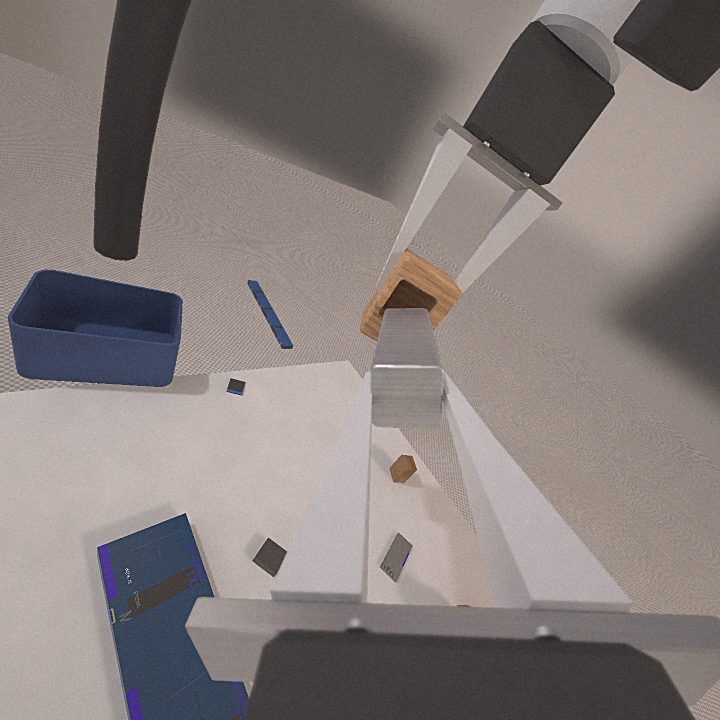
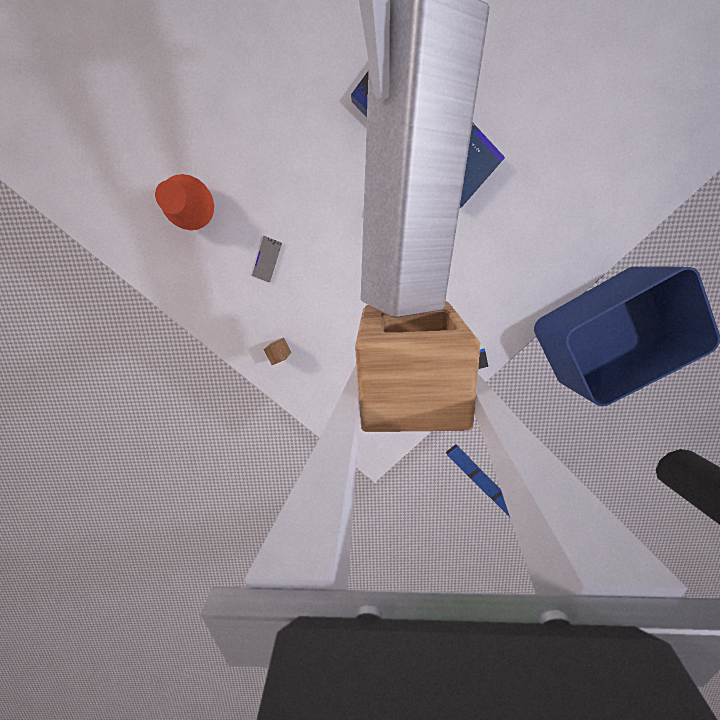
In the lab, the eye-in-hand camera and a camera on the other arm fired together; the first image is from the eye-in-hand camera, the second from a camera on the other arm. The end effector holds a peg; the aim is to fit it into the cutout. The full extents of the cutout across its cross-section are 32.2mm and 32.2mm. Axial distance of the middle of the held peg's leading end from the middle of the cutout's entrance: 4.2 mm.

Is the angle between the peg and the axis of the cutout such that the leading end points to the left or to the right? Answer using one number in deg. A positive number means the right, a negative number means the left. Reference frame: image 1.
2

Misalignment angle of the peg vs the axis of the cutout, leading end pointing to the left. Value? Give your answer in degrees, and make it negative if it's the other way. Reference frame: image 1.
-2

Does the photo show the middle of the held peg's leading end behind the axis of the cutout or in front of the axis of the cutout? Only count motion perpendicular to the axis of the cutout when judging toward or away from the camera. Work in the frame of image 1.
behind

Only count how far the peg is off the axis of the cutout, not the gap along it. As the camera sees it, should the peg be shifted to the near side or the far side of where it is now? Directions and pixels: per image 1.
the near side

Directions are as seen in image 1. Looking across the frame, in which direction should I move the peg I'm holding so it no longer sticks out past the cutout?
To the right.

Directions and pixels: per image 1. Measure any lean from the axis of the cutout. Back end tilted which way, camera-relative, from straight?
Toward the camera.

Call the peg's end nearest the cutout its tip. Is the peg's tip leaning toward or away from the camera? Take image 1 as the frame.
It's leaning away from the camera.

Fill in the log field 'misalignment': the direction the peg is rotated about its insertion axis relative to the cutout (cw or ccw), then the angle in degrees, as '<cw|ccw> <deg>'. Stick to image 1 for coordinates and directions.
ccw 33
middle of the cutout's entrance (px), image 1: [407, 308]
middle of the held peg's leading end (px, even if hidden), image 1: [405, 329]
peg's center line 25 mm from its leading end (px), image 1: [405, 339]
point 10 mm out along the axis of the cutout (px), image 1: [408, 312]
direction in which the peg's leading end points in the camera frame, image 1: [0.13, -0.37, 0.92]
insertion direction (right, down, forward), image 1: [0.06, -0.46, 0.89]
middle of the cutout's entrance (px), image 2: [417, 319]
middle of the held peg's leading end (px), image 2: [401, 304]
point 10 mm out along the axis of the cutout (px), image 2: [417, 298]
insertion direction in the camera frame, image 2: [0.06, 0.92, 0.39]
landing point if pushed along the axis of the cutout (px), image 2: [401, 313]
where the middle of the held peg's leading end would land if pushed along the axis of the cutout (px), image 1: [405, 326]
